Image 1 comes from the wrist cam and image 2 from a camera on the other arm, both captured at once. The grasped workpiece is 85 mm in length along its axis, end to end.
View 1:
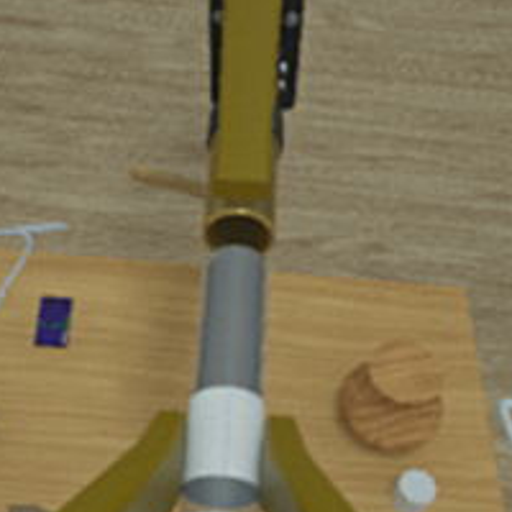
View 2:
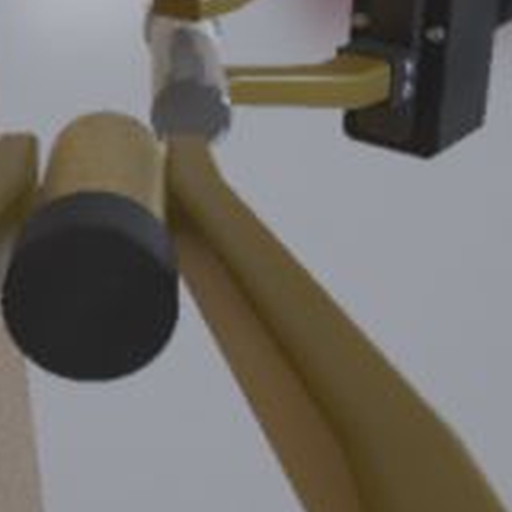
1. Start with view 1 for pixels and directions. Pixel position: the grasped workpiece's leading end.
[236, 266]
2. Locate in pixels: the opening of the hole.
[238, 237]
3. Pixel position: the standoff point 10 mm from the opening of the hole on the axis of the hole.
[236, 263]
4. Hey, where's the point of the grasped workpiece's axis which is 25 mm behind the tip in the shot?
[231, 346]
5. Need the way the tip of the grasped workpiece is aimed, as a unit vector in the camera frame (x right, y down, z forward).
[0.06, -0.83, 0.56]
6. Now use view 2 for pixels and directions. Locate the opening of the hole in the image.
[106, 165]
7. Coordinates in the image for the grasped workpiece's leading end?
[191, 118]
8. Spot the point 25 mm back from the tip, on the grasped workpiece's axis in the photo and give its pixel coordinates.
[187, 81]
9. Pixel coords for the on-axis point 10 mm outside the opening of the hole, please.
[108, 145]
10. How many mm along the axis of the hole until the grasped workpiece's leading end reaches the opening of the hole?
25.1 mm
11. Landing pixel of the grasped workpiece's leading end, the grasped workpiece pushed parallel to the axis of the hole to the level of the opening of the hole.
[196, 164]
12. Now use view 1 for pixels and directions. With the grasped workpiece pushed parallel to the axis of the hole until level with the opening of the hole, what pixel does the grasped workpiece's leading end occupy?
[241, 195]
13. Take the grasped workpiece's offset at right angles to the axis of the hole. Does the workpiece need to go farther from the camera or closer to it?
Farther from the camera, by 16.4 mm.
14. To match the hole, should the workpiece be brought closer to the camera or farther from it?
Farther
